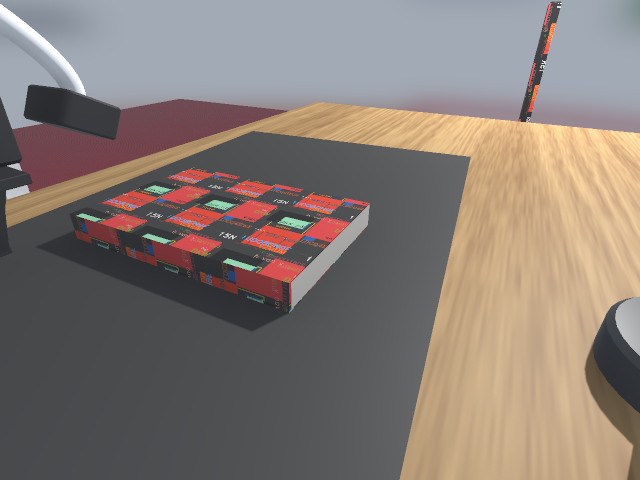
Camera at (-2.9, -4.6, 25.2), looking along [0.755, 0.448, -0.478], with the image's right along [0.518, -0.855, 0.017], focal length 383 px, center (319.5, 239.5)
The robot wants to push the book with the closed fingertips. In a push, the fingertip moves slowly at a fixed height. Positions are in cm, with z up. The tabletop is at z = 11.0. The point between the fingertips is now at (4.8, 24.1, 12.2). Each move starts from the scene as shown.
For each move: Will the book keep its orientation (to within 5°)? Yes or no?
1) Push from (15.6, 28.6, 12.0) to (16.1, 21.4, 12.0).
Yes
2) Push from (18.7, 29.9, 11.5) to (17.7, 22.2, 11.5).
Yes
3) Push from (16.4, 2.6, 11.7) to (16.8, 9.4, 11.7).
Yes
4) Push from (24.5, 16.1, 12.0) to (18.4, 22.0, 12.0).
No
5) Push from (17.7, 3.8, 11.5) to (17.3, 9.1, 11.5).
Yes
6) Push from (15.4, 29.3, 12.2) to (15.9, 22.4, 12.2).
Yes
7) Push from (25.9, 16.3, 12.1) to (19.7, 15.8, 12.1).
Yes
